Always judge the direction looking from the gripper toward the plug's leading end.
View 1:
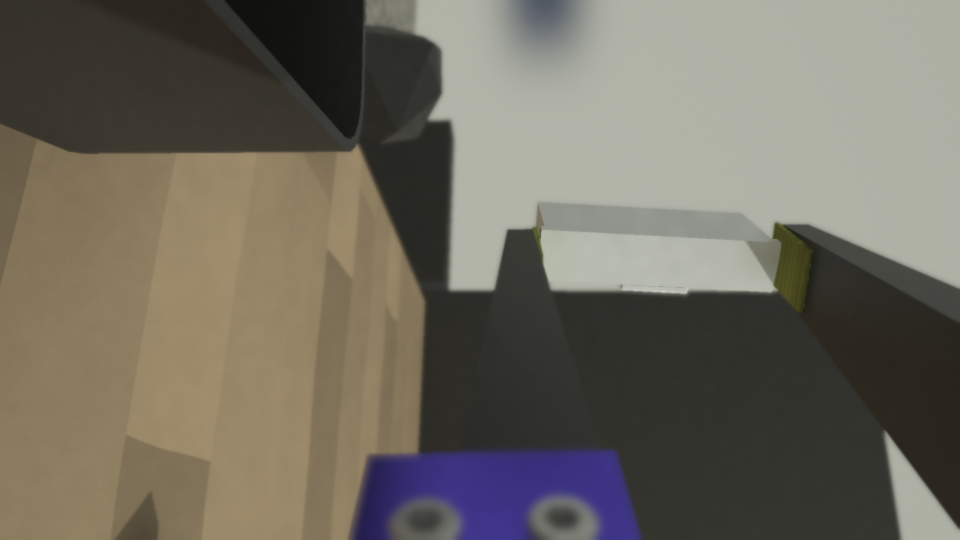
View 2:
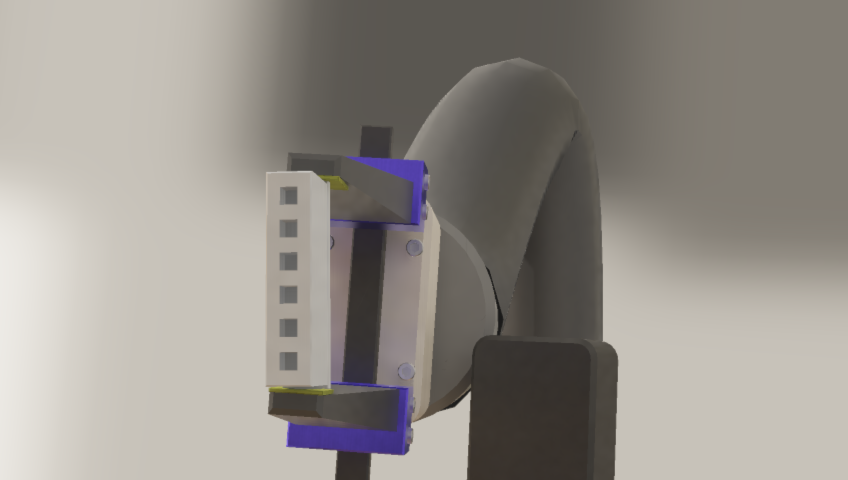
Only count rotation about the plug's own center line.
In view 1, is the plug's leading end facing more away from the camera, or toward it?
away

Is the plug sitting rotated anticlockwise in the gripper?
no
